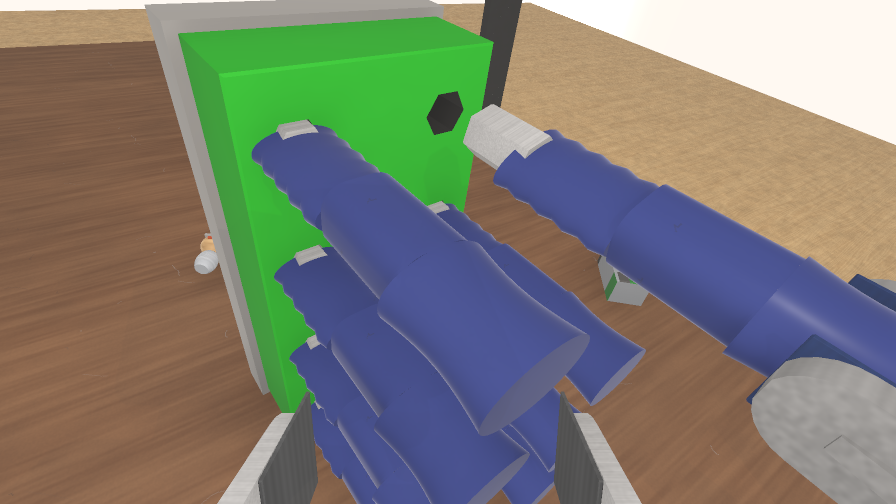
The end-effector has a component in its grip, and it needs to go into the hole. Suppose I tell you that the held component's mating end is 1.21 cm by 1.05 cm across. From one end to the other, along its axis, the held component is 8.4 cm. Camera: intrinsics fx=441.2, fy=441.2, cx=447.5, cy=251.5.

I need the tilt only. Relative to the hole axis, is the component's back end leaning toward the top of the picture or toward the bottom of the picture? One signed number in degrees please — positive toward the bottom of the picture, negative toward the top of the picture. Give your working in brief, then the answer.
Tip at (482, 129)
50 mm back along its center line: (689, 257)
If it were straight, that would be at (689, 257)
The difference has a component of 0.0 px toward the top of the picture
At about 6.46 px/mm, that's 0.0 / 6.46 = 0.0 mm
Its back end leans asin(0.0 / 50) = 0° that way
=> 0

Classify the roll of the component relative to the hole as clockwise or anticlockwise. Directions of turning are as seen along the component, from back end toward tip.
Anticlockwise

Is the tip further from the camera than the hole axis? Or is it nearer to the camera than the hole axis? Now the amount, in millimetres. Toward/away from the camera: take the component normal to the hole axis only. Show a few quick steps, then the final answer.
Tip at (482, 129), hole at (445, 113)
Gap along the axis ≈ 20.6 mm
Pushed straight in, it lands at (426, 95)
Its miss has a component of 25.2 px nearer to the camera
Scale that way ≈ 2.79 px/mm
Offset = 25.2 / 2.79 = 9.0 mm
=> 9.0 mm nearer

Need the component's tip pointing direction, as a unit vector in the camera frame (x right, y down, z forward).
[-0.63, -0.56, 0.54]
